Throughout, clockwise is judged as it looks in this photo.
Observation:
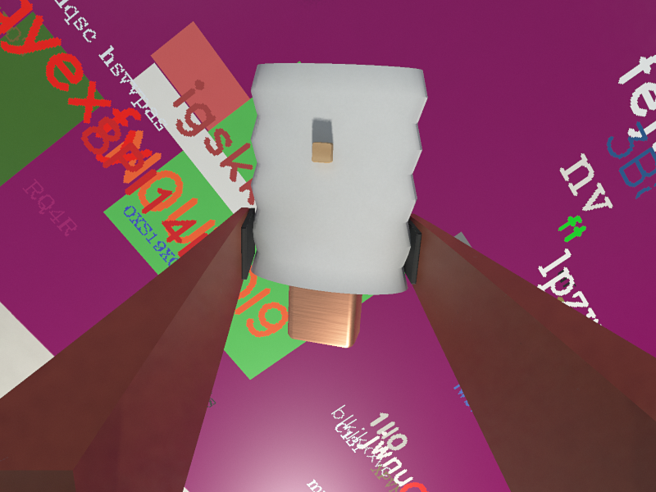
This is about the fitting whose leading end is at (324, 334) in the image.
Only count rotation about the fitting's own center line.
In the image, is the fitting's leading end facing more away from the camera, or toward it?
Away
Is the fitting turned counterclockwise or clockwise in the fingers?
Clockwise
